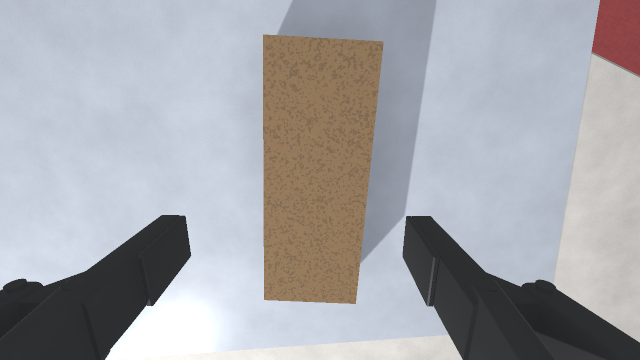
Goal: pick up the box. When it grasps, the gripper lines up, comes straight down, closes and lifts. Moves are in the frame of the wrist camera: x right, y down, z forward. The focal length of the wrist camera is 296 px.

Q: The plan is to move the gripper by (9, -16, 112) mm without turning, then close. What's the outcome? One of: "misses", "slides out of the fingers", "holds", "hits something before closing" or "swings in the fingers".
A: holds
